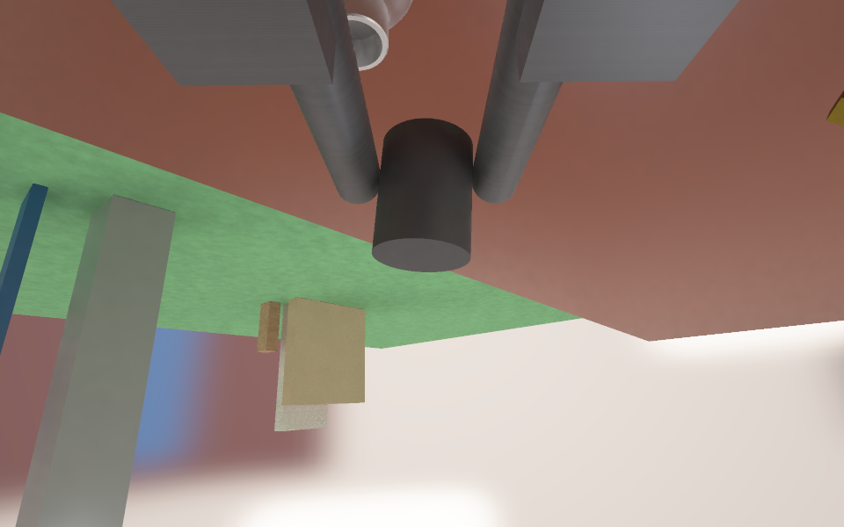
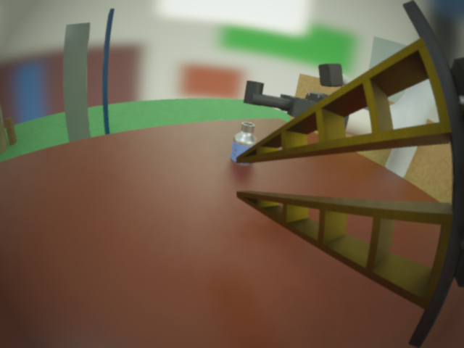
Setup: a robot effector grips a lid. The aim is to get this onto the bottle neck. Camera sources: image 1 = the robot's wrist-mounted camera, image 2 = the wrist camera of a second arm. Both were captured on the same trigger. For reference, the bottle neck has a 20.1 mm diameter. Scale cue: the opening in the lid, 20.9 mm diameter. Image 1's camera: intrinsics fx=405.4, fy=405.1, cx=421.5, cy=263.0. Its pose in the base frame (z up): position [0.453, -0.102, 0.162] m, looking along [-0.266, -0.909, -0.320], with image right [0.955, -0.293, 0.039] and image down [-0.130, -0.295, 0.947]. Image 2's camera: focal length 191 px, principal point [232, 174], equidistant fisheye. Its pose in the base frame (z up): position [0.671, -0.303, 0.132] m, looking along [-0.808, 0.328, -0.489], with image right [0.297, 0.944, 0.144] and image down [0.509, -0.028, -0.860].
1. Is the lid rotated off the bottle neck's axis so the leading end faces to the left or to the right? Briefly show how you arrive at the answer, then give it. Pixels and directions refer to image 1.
Leading end at [428, 146]
30 mm back along its center line: [421, 250]
If it were straight, that would be at [433, 250]
The difference has a component of 11.8 px to the left
At about 4.02 px/mm, that's 11.8 / 4.02 = 2.9 mm
Its tail end leans asin(2.9 / 30) = 6° that way, so its leading end points to the right
Answer: Right
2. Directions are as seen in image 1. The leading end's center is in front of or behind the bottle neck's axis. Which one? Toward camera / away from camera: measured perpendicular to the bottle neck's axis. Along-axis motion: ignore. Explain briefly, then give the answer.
Image 1: leading end at [428, 146], bottle neck at [354, 45]
Image 2: leading end at [251, 104], bottle neck at [248, 123]
Let g be the gap along the axis, d the offset away from image 1's camera, and s the offset to the right in image 1
s ≈ 20.2 mm
In image 1 it looks 22.5 mm out along the axis: 0.69 g + 0.72 d - 0.08 s = 22.5
In image 2 it looks 27.8 mm out along the axis: 0.97 g - 0.02 d - 0.23 s = 27.8
Solving: g = 33.5 mm, d = 1.4 mm
Answer: Behind
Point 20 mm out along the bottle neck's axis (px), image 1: [353, 101]
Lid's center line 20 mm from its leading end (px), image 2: [254, 90]
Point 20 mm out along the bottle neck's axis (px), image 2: [250, 111]
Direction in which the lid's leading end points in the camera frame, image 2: [-0.14, 0.90, 0.40]
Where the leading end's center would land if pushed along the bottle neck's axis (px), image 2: [247, 127]
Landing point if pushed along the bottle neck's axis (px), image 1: [423, 50]
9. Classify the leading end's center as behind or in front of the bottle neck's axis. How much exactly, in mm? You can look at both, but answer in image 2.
20.3 mm in front
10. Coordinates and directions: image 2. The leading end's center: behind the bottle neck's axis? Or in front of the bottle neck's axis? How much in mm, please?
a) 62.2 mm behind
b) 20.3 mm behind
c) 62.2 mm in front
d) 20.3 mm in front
d
